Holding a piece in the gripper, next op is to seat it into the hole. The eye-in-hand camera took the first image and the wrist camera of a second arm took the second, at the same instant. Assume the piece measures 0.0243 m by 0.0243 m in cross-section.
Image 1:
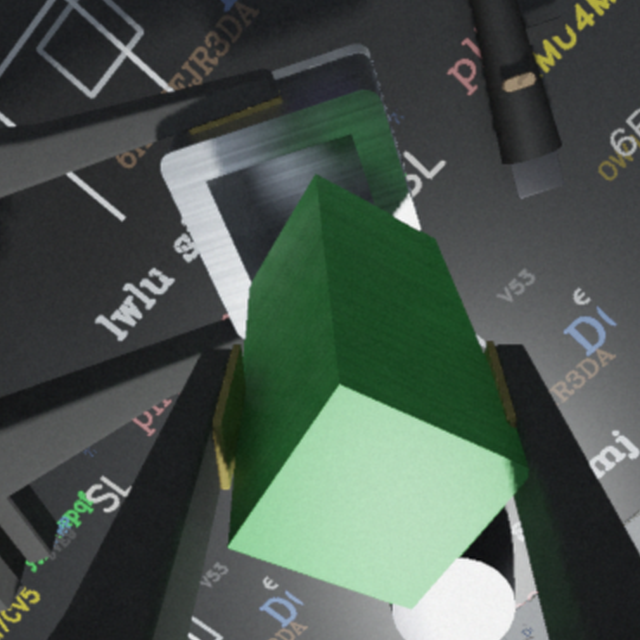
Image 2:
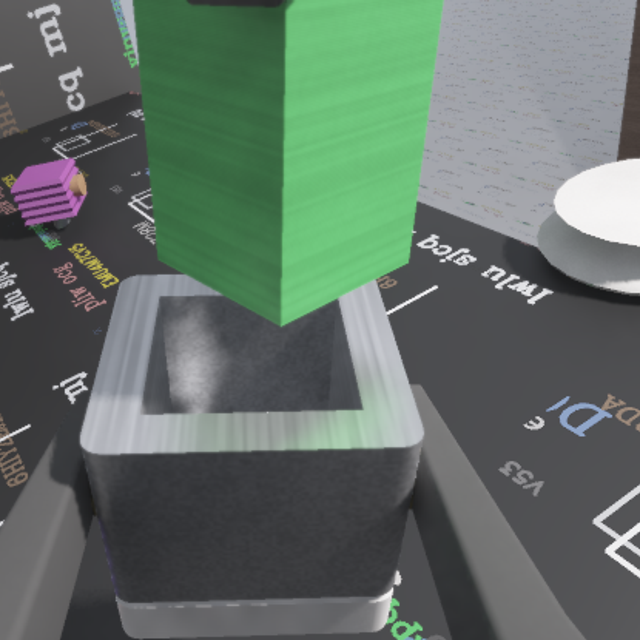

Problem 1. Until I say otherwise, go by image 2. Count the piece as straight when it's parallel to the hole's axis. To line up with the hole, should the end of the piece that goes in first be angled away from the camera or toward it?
away
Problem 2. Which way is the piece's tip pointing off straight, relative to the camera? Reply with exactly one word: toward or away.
toward
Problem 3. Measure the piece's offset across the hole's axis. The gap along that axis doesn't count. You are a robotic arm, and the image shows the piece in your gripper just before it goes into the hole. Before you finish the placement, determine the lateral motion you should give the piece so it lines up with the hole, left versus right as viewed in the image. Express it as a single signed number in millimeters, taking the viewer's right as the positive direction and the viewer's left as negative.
-4 mm
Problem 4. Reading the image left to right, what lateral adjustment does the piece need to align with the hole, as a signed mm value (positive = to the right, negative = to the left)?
-4 mm
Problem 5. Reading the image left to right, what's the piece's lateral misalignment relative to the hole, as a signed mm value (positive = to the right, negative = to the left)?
+4 mm
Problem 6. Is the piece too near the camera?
No
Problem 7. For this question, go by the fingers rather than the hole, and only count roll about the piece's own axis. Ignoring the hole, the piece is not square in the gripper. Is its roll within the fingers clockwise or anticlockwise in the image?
Clockwise
